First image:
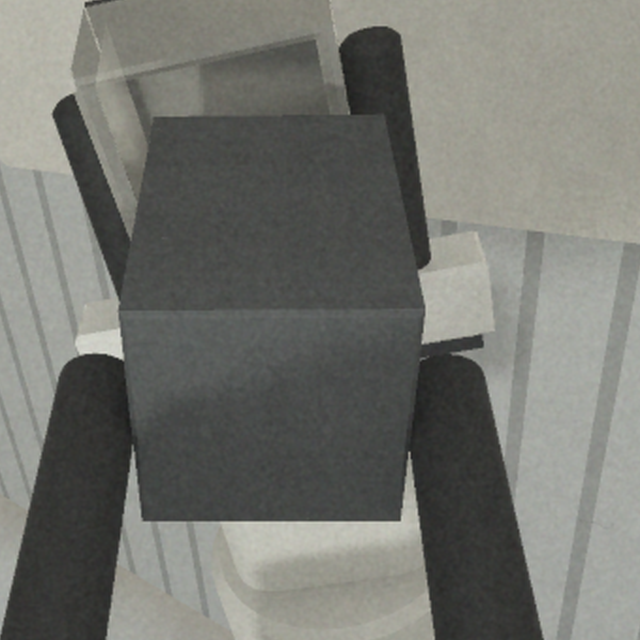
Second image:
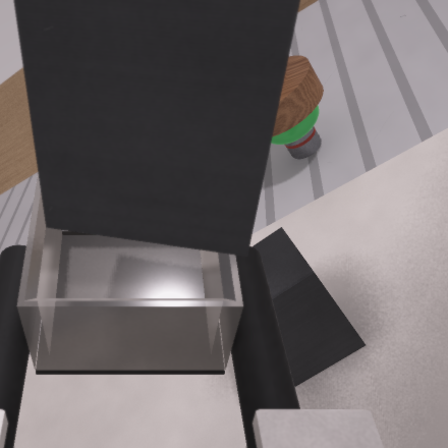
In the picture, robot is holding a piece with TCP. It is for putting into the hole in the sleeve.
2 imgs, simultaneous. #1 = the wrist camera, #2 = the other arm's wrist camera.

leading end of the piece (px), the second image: (161, 184)

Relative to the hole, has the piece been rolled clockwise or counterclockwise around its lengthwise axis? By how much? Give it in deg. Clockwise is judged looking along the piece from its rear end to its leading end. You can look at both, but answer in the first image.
clockwise, 12°
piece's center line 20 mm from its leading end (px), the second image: (165, 95)
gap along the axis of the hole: 14.3 mm
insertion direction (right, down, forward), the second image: [0.00, 0.63, 0.77]
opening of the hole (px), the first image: (229, 164)
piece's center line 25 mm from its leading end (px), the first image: (269, 295)
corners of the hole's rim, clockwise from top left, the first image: (93, 93), (316, 44), (351, 228), (157, 265)
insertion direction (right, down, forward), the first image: [-0.01, -0.71, 0.70]

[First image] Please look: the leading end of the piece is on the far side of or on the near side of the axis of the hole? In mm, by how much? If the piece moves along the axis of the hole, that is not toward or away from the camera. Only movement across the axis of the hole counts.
far side, 0.9 mm

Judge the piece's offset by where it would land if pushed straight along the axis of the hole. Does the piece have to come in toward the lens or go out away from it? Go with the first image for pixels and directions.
in
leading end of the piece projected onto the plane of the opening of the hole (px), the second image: (158, 230)

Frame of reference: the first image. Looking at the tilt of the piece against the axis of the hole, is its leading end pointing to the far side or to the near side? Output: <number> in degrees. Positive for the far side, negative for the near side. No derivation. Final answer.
6

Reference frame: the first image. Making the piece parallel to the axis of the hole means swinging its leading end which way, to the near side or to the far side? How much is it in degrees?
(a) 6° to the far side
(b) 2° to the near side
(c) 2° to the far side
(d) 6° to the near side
d
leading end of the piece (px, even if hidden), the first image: (268, 213)

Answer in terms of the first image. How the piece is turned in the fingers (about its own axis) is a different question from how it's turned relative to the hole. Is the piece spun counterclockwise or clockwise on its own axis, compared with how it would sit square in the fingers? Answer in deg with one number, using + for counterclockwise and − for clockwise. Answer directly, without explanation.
0

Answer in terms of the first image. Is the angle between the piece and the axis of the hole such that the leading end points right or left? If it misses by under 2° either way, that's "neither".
neither

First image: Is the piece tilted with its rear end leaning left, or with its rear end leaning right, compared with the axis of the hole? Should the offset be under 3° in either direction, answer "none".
none

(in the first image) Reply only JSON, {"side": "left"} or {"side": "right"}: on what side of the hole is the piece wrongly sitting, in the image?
{"side": "right"}

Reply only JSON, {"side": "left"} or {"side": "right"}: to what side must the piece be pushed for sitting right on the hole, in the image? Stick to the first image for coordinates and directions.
{"side": "left"}
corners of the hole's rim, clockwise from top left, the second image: (52, 165), (208, 165), (225, 292), (35, 292)
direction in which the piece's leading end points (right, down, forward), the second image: [0.00, 0.71, 0.70]
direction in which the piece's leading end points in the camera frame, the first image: [0.01, -0.63, 0.77]
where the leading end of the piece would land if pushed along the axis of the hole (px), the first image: (266, 167)
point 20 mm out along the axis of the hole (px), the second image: (130, 155)
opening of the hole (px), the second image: (130, 223)

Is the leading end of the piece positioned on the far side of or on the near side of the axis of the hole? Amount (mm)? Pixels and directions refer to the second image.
near side, 2.0 mm

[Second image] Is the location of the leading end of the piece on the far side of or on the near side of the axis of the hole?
near side

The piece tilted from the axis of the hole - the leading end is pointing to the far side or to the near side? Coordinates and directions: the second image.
near side
